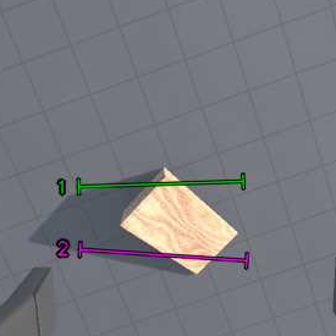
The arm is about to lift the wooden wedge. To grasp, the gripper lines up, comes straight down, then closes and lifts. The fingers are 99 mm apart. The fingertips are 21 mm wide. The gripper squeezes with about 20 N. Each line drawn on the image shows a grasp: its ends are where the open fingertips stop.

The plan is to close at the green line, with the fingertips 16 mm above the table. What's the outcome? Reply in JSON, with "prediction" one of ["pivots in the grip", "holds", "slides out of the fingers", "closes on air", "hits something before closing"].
{"prediction": "slides out of the fingers"}
